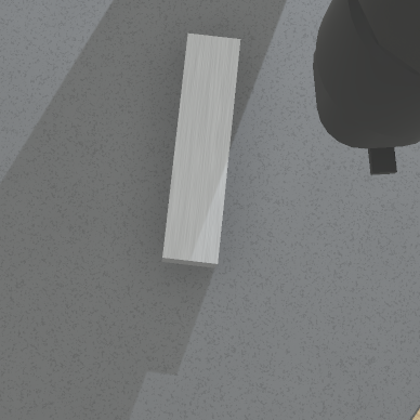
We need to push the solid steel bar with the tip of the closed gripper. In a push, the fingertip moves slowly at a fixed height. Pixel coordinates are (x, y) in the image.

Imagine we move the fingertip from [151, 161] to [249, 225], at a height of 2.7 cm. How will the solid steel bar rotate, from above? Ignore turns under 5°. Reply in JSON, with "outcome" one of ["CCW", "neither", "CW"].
{"outcome": "CCW"}
